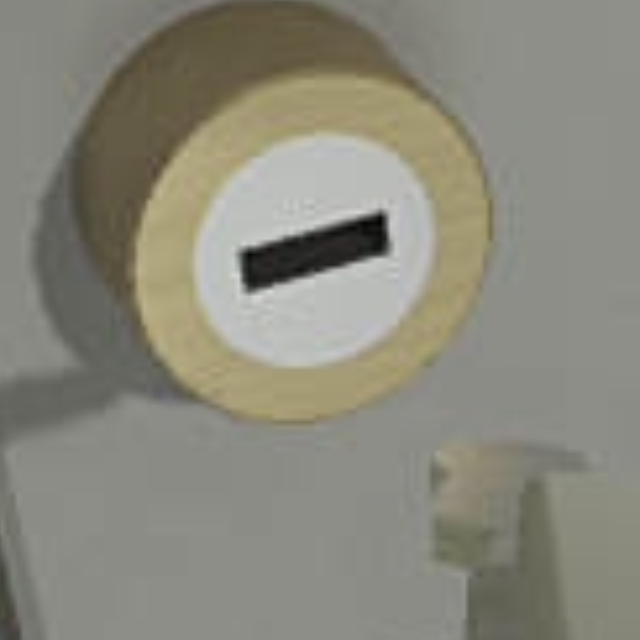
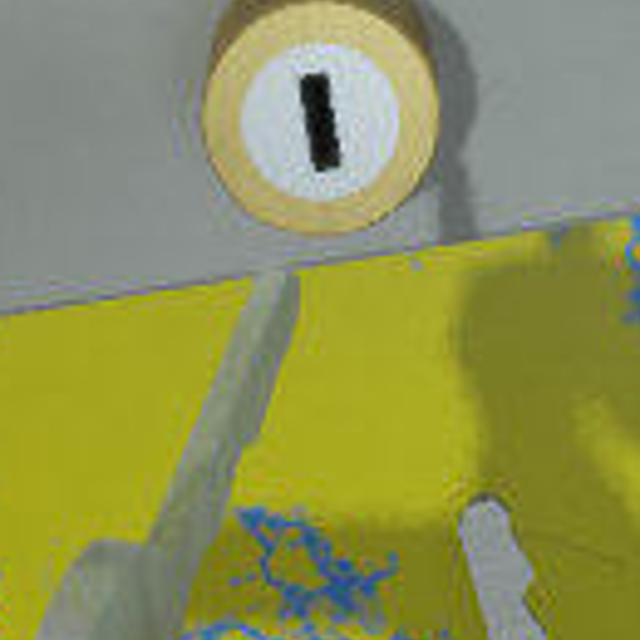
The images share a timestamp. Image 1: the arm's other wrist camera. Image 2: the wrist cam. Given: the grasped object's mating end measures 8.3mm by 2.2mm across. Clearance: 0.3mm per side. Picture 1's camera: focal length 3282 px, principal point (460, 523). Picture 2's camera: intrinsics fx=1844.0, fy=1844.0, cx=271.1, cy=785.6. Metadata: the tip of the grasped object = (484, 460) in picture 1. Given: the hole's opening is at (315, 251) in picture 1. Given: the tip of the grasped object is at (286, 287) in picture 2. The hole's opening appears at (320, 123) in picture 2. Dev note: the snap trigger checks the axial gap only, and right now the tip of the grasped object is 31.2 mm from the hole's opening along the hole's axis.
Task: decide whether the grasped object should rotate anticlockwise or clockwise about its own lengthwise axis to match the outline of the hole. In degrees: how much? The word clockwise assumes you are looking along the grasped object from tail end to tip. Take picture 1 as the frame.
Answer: 10.4 deg anticlockwise

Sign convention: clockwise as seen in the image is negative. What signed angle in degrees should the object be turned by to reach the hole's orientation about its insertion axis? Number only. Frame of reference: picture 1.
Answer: 10.4
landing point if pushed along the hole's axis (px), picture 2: (295, 140)

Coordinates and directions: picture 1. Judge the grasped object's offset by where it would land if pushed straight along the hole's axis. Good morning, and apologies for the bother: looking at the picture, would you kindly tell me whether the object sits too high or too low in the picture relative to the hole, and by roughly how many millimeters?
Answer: Too high, by 2 mm
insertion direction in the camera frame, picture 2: [0.03, -0.64, 0.77]

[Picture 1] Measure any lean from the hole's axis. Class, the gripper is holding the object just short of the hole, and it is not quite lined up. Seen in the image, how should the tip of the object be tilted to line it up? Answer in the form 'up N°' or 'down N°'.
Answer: up 13.9°

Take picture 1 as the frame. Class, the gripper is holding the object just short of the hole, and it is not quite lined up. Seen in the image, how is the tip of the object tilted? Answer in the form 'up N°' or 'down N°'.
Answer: down 13.9°
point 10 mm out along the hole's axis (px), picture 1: (372, 322)
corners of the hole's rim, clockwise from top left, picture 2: (296, 76), (327, 71), (343, 168), (313, 173)
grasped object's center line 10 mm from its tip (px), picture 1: (511, 512)
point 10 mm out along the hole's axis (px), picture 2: (319, 164)
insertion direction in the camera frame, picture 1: [-0.35, -0.45, 0.82]

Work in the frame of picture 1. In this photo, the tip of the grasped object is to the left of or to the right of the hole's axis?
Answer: left

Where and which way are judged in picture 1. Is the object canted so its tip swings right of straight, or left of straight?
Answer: Right

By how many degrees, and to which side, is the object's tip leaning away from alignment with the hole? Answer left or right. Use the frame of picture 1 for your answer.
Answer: 13.2 degrees, right
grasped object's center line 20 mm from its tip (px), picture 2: (216, 461)
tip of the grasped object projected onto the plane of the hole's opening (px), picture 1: (288, 217)
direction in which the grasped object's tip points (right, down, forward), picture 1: [-0.11, -0.26, 0.96]

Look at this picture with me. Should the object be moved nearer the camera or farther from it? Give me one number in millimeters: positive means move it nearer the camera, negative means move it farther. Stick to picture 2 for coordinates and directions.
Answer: +2 mm
